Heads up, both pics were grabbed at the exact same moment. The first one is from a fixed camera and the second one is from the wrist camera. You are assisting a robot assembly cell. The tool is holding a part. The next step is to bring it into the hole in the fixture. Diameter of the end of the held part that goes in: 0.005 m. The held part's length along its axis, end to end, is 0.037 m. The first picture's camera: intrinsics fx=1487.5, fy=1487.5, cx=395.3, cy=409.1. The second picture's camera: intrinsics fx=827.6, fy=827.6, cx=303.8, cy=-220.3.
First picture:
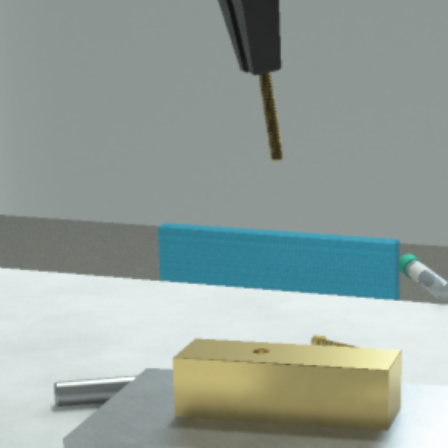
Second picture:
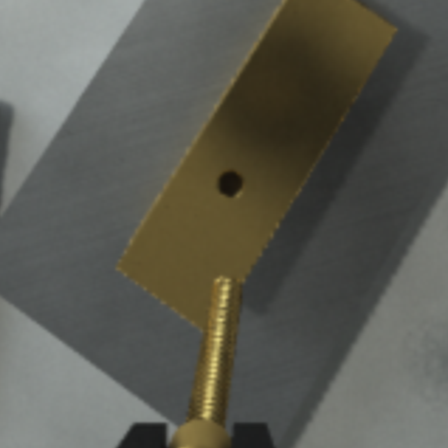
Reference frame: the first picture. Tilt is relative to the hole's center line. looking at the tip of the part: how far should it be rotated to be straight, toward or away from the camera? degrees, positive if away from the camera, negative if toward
-2°
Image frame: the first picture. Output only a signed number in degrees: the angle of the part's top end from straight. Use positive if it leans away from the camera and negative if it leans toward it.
-2
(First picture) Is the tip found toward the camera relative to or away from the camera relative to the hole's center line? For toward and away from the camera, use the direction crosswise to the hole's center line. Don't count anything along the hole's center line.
toward
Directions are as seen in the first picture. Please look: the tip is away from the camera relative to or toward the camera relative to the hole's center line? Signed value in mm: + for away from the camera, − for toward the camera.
-3.8
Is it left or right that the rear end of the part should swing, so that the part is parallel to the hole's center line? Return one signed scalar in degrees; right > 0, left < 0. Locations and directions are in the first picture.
8
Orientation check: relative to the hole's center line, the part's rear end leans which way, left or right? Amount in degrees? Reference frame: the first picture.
left, 8 deg
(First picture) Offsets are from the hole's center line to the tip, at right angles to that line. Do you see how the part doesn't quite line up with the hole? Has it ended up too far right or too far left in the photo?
It's ended up too far right.
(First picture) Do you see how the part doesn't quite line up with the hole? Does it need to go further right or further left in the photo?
It needs to go further left.
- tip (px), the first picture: (277, 159)
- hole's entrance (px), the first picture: (261, 351)
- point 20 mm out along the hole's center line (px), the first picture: (259, 300)
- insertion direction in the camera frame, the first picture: [-0.01, 0.95, 0.31]
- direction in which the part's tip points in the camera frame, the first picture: [0.12, 0.92, 0.36]
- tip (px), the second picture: (227, 290)
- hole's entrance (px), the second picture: (230, 184)
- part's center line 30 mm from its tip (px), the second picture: (203, 438)
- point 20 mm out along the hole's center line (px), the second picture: (221, 212)
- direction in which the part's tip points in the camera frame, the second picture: [0.00, 0.03, 1.00]
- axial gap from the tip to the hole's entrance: 73.9 mm
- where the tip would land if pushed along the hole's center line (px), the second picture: (255, 157)
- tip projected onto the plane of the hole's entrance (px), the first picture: (281, 353)
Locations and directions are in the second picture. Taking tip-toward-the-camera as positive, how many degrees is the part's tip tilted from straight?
8 degrees
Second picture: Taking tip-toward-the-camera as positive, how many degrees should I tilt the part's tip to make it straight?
-8 degrees
